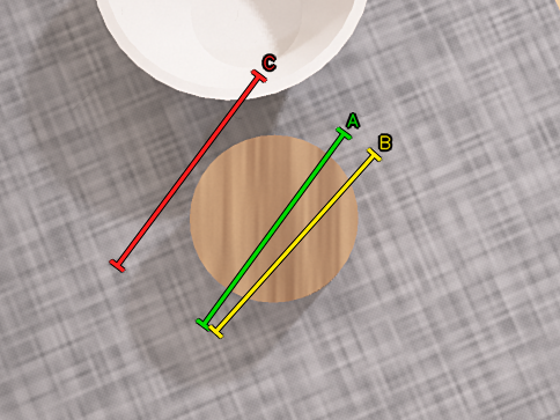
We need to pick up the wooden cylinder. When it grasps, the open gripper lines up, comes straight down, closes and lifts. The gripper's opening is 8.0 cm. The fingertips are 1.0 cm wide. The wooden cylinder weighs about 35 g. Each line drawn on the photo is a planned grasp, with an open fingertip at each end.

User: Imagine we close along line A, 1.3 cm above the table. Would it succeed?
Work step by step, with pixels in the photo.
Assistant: Open fingertips: (203, 324) and (343, 133)
Way in: clear.
The fingers overlap it by 1.4 cm from their tips.
Width at the pads: 5.1 cm
Once gripped, the pads press on it head-on.
Weight: about 35 g
Center of mass: (277, 223), 0.0 cm horizontally from the middle of where it's gripped
The pads can hold that.
Answer: Yes
